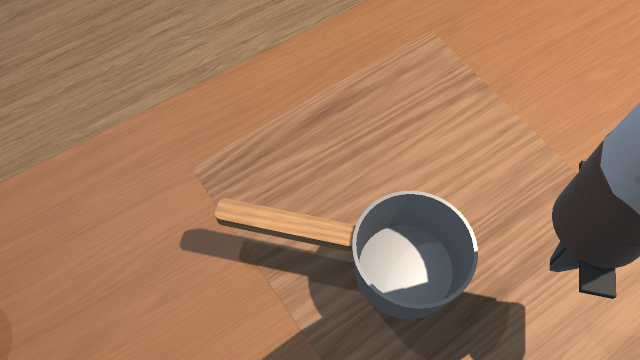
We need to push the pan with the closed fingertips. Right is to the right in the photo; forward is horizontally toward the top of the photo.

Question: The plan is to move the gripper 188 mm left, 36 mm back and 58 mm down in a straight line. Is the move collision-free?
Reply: No
